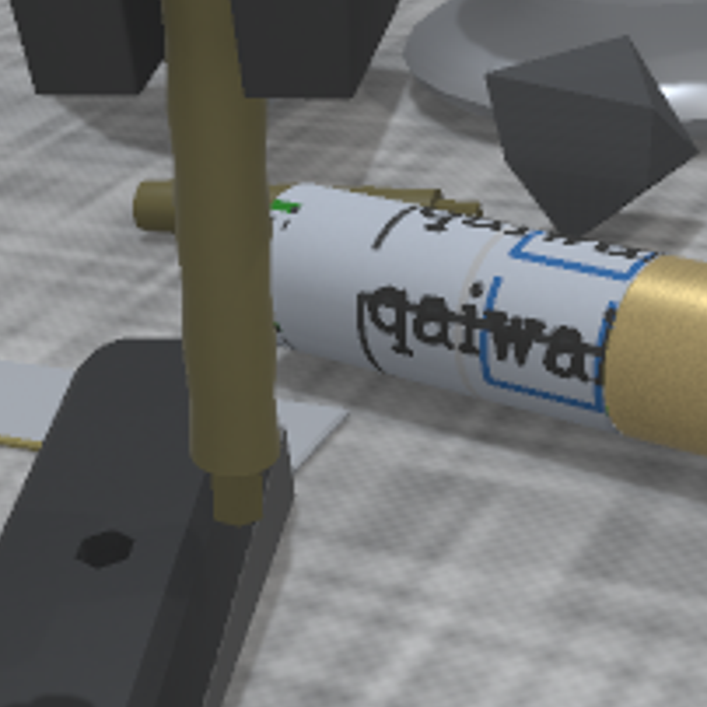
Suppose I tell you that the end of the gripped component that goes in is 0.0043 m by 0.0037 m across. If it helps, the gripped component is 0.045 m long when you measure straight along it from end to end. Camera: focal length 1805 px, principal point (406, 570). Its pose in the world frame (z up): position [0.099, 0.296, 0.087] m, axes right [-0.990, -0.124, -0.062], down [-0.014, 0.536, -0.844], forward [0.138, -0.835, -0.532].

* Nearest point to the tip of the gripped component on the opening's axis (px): (97, 517)
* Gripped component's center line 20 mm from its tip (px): (225, 269)
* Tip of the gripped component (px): (238, 512)
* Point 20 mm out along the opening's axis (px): (53, 330)
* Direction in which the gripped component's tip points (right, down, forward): [0.00, 0.84, 0.54]
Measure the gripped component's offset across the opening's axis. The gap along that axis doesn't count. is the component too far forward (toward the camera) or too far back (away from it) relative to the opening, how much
too far forward, 3.0 mm
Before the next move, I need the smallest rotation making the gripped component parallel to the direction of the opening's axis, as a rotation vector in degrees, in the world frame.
[-8, 4, 0]
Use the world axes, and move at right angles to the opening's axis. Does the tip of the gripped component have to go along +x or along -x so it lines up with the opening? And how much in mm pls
11.0 mm +x
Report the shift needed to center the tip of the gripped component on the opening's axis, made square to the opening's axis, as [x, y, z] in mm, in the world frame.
[11.0, 0.7, -0.1]
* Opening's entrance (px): (105, 548)
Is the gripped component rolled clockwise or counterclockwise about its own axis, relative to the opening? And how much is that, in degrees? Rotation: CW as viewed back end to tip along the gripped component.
12.8° counterclockwise
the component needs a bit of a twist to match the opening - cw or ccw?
cw
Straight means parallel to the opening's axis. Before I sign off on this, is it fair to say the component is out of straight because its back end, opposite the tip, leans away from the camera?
Yes
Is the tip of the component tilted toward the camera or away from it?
toward
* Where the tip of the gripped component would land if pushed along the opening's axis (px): (244, 545)
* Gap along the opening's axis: 3.2 mm
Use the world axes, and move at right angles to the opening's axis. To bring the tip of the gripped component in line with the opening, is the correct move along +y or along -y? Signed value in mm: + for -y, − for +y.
-0.7
